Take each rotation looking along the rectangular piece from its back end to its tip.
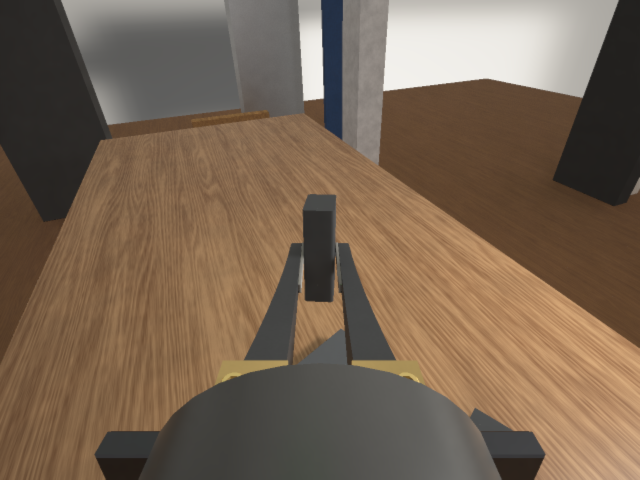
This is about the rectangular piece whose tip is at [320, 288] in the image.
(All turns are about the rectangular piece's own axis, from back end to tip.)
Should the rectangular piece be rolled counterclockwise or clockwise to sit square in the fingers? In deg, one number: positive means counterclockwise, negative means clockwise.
+4.1
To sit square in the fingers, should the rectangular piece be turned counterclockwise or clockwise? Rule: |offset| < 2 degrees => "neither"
counterclockwise
